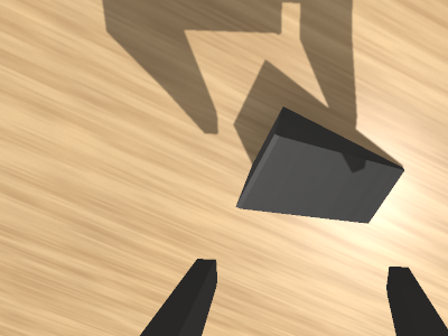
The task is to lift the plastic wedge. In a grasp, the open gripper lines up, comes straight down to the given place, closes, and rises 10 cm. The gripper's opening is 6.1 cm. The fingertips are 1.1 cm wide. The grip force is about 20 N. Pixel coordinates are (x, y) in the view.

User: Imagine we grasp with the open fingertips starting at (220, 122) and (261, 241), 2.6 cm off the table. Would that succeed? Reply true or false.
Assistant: false
